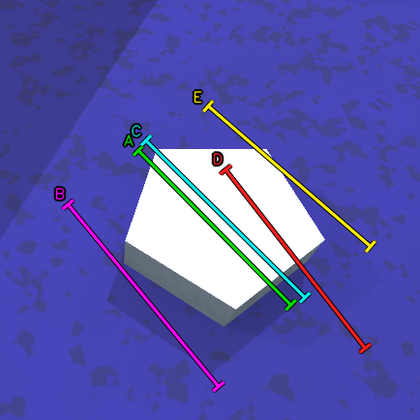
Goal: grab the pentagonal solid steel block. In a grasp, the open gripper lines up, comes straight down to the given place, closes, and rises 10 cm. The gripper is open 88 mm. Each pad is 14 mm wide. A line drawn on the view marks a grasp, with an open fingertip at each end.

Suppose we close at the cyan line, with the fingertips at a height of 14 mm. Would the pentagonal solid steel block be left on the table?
No.
